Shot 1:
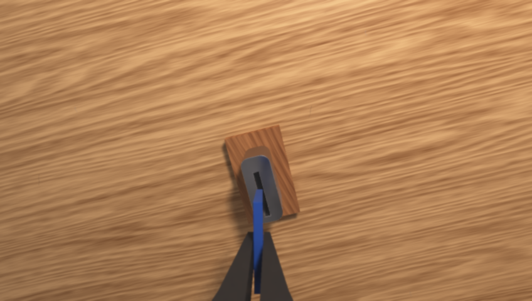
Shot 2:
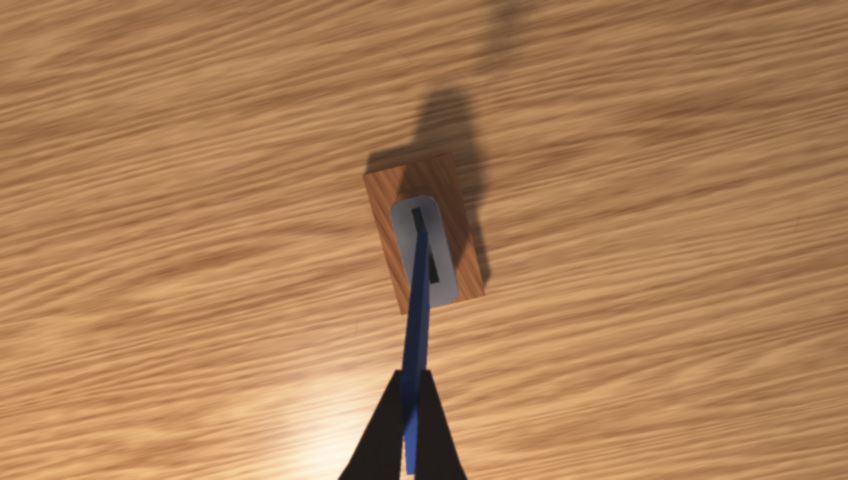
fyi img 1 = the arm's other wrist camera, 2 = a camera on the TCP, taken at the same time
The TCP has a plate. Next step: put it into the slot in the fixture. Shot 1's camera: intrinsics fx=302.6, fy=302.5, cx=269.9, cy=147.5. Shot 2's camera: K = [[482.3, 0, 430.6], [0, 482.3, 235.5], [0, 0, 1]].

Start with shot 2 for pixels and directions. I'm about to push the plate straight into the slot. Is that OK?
Not yet. Tilt the plate's tail end 17 degrees toward the top of the picture, pivoting on its leading end. Twist it 13 degrees anticlockwise, as seen from its tail end. Then push it straight in.
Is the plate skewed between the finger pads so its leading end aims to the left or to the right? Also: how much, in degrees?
right, 2 degrees
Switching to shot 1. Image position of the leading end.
(259, 217)
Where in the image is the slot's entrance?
(261, 194)
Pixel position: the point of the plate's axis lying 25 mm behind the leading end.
(259, 224)
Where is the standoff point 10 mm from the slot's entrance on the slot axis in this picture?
(261, 199)
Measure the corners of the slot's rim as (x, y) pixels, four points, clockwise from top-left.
(252, 173), (258, 171), (270, 215), (264, 216)
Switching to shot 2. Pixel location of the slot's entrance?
(425, 246)
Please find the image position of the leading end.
(424, 272)
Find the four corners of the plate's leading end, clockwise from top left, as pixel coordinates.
(417, 231), (428, 231), (429, 309), (420, 309)
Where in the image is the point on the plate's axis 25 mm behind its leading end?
(421, 308)
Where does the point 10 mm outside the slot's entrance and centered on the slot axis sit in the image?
(425, 251)
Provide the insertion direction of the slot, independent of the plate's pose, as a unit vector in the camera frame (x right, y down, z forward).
[0.00, -0.23, 0.97]
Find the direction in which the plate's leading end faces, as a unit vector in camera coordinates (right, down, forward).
[0.03, -0.50, 0.86]
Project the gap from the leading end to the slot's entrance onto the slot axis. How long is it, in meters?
0.0454 m
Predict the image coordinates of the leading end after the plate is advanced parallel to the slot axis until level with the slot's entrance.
(425, 246)
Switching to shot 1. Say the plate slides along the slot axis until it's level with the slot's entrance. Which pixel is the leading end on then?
(261, 194)
